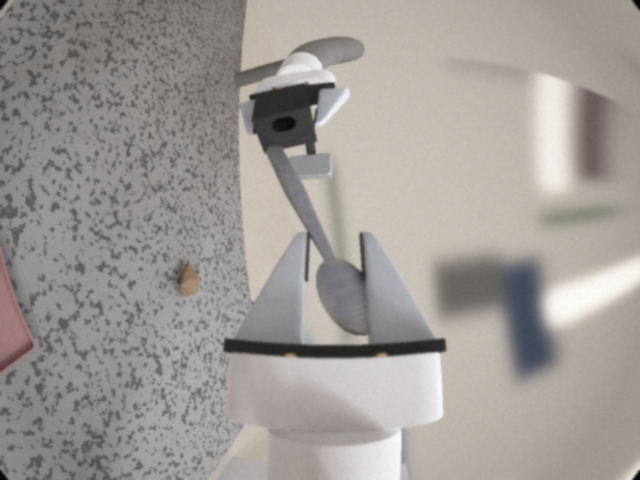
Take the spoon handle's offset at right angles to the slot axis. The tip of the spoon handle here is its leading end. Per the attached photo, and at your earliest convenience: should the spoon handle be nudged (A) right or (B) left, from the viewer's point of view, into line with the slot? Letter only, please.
A
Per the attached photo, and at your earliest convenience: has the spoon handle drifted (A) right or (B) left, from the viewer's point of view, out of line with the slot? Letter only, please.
B
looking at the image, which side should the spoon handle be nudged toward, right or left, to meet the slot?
right
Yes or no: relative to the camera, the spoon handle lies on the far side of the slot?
Yes
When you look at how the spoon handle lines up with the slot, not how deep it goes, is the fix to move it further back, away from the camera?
No
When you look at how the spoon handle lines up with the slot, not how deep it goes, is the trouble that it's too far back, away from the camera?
Yes
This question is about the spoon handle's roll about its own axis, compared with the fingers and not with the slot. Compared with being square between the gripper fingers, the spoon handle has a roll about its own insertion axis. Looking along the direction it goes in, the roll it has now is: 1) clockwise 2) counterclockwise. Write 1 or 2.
1
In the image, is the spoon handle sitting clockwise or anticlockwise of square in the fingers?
clockwise
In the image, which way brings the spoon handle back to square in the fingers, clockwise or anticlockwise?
anticlockwise
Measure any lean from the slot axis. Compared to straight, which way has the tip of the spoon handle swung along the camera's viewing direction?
Away from the camera
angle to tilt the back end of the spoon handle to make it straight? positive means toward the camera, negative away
-4°
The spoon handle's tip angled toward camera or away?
away
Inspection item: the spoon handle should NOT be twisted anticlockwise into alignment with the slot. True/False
False
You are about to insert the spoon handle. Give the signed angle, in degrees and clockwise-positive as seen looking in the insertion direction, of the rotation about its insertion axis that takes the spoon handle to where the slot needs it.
-22°
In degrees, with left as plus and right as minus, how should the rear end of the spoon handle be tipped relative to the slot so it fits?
+15°
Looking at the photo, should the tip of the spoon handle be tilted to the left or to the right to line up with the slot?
To the right.
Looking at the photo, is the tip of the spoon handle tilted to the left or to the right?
To the left.
